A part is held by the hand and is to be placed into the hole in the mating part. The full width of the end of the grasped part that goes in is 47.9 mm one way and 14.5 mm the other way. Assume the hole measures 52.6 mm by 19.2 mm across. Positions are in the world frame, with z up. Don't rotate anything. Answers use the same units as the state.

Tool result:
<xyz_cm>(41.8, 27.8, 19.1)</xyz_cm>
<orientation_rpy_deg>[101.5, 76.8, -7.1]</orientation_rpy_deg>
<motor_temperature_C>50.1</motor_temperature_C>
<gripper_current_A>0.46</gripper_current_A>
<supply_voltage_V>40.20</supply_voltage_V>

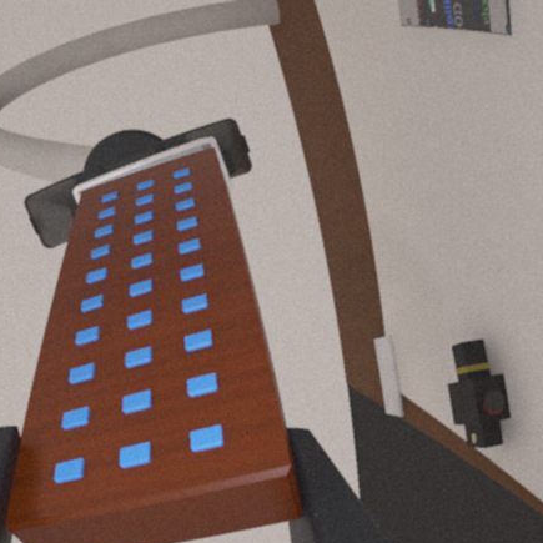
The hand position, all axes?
(41.8, 27.8, 19.1)
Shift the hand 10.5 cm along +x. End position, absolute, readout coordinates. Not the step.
(52.3, 27.8, 19.1)
